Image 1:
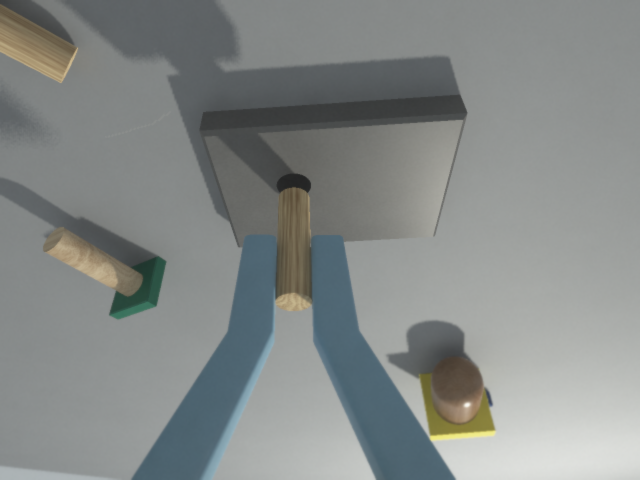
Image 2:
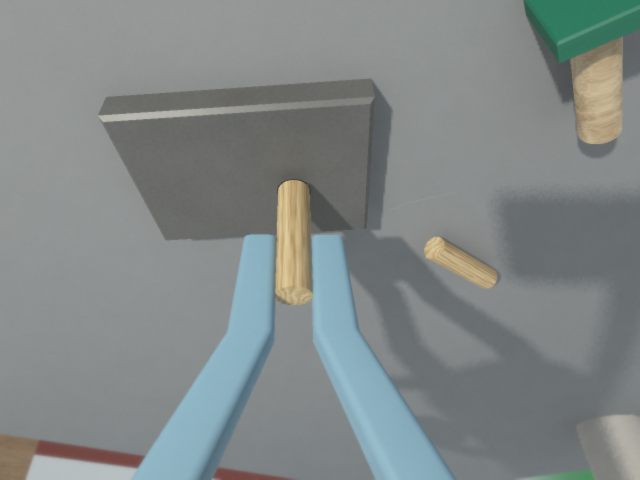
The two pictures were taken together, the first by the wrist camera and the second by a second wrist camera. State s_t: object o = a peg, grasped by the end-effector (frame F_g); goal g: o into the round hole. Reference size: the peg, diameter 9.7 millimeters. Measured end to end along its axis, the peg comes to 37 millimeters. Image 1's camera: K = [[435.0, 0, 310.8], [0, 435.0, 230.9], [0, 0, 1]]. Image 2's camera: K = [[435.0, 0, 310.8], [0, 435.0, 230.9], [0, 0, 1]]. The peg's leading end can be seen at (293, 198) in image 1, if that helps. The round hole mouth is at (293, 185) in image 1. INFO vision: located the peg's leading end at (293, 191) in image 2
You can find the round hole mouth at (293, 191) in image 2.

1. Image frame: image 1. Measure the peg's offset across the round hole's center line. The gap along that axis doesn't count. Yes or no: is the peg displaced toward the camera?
No

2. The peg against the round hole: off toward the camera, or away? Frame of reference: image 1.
away

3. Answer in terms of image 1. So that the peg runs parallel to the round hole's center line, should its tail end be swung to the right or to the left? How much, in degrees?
0°
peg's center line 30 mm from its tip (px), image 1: (293, 280)
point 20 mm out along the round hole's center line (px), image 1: (293, 236)
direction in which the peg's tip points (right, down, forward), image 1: [-0.02, -0.79, 0.62]
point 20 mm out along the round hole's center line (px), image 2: (293, 241)
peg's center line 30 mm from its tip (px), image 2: (293, 273)
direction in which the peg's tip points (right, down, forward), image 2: [-0.02, -0.78, 0.62]
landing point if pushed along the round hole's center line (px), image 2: (293, 184)
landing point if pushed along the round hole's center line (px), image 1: (293, 192)

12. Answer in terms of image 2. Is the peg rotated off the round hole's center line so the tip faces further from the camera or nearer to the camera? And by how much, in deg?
0°
